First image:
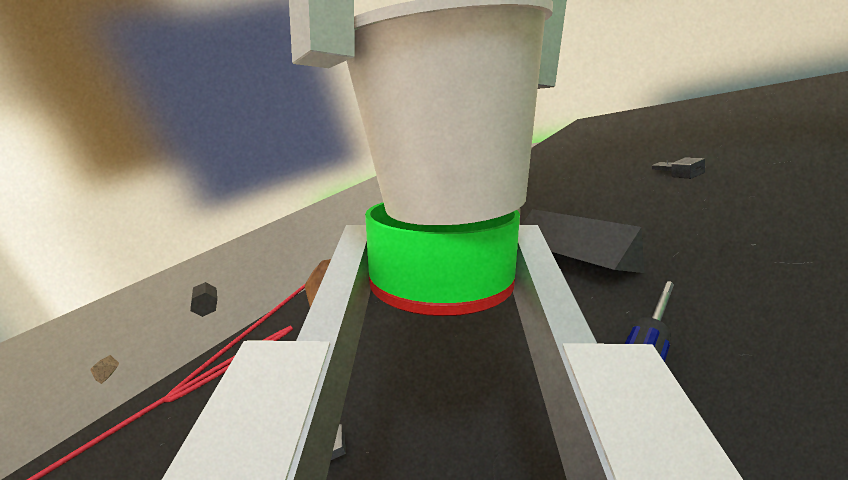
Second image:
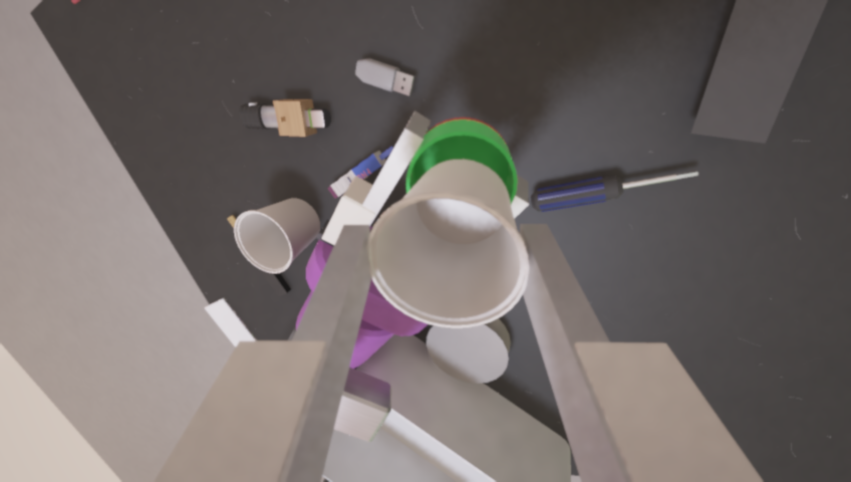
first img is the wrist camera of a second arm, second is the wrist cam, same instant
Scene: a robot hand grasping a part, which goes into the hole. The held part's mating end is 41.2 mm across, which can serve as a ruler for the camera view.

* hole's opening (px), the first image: x=441, y=210
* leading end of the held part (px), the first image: x=454, y=200
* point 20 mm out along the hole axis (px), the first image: x=442, y=146
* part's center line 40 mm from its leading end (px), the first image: x=442, y=51
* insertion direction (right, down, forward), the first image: [0.01, 0.95, 0.31]
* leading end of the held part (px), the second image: x=460, y=205
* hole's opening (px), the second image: x=460, y=186
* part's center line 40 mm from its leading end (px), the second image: x=447, y=257
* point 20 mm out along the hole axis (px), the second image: x=460, y=207
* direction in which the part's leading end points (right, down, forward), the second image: [0.20, -0.52, 0.83]
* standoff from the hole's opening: 4.5 mm
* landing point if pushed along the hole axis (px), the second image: x=460, y=200
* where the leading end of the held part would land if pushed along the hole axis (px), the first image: x=454, y=215

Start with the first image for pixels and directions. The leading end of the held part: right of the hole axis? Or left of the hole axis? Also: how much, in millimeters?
right, 3.8 mm

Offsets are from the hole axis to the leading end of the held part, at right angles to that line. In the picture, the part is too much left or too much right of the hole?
Too much right

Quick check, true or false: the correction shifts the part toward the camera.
False

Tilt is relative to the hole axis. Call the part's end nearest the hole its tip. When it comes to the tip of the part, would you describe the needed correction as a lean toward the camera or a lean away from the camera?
Toward

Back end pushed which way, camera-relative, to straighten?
Away from the camera.
